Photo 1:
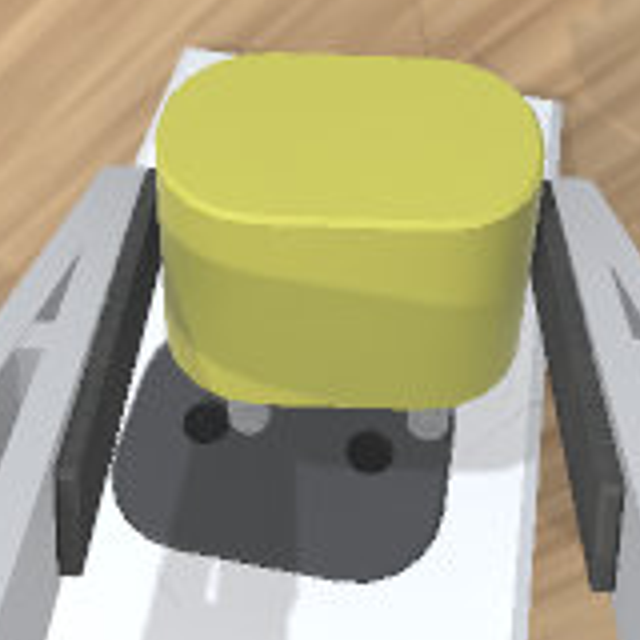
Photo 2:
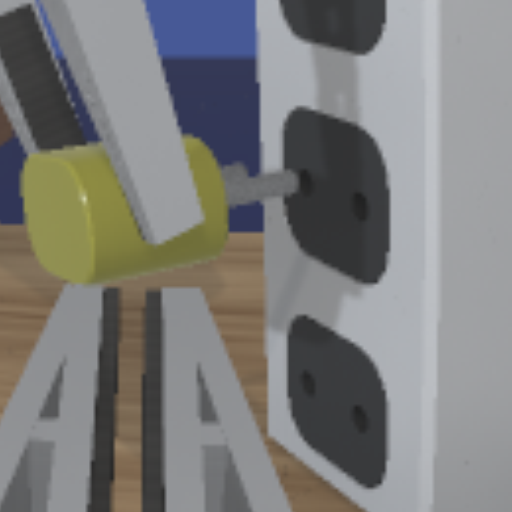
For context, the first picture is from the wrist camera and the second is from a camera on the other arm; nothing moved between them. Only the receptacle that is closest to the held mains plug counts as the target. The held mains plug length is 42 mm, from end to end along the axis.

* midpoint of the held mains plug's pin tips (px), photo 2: (268, 177)

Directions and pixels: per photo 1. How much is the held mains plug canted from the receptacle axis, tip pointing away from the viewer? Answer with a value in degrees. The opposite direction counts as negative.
-1

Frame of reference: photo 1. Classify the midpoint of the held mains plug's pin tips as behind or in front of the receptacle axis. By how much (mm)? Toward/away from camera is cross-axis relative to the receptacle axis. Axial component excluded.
5 mm in front
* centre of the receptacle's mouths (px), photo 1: (287, 437)
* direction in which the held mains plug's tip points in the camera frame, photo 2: [0.91, -0.11, 0.39]
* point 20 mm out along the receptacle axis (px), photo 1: (288, 322)
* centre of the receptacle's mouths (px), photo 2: (331, 194)
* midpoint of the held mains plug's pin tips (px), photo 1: (338, 421)
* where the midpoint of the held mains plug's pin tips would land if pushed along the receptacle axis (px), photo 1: (336, 475)
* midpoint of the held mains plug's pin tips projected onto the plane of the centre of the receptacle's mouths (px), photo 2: (313, 168)
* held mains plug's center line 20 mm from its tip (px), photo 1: (343, 294)

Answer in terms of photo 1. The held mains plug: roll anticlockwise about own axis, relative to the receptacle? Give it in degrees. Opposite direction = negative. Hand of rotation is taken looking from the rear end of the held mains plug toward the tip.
9

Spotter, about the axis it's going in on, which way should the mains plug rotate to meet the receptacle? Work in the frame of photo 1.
Clockwise
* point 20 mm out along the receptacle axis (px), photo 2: (236, 213)
